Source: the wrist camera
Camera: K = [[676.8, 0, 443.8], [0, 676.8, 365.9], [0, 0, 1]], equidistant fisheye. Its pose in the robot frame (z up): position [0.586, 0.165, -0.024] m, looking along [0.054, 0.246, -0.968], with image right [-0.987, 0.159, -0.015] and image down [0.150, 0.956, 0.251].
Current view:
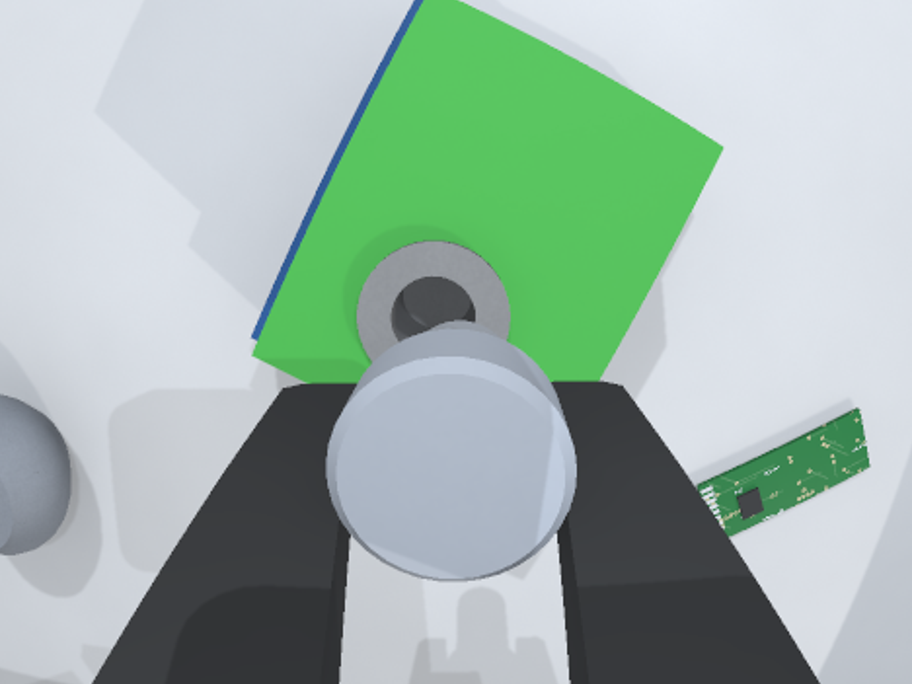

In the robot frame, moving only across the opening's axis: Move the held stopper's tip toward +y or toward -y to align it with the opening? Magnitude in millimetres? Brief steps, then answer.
Move to the right ≈ -4.3 mm, along [-0.99, 0.16, 0.00]
Move toward the bottom of the picture ≈ 0.5 mm, along [0.16, 0.99, 0.00]
y: -4.3 × 0.16 + 0.5 × 0.99 = -0.2 mm
Answer: -y, 0.2 mm
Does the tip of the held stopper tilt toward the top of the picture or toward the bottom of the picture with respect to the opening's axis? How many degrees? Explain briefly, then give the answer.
Tip at [460, 373]
20 mm back along its center line: [454, 440]
If it were straight, that would be at [461, 432]
The difference has a component of 7.6 px toward the bottom of the picture
At about 10.69 px/mm, that's 7.6 / 10.69 = 0.7 mm
Its rear end leans asin(0.7 / 20) = 2° that way, so its tip points toward the top of the picture
Answer: up, 2°
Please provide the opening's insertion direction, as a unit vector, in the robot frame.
[0.00, 0.00, -1.00]
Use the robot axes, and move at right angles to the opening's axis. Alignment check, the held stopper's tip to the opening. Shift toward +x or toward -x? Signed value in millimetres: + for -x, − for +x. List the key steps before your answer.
Move to the right ≈ -4.3 mm, along [-0.99, 0.16, 0.00]
Move toward the bottom of the picture ≈ 0.5 mm, along [0.16, 0.99, 0.00]
x: -4.3 × -0.99 + 0.5 × 0.16 = 4.3 mm
Answer: -4.3
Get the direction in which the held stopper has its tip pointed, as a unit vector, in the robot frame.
[-0.04, -0.03, -1.00]
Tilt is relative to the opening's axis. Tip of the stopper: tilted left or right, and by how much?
Right by 2°
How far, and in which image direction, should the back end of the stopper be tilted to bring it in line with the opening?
2° to the right
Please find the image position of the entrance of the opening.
[433, 318]
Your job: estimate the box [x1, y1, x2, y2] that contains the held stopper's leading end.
[406, 320, 513, 422]
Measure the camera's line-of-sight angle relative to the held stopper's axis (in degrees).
17°
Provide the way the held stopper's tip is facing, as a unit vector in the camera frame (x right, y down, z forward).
[0.05, -0.28, 0.96]
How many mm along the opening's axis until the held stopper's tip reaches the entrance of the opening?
Can't tell exactly from nearly end-on: probably 34 to 46 mm. A look from the side would settle it.
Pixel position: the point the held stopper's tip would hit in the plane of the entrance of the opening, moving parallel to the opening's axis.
[458, 315]
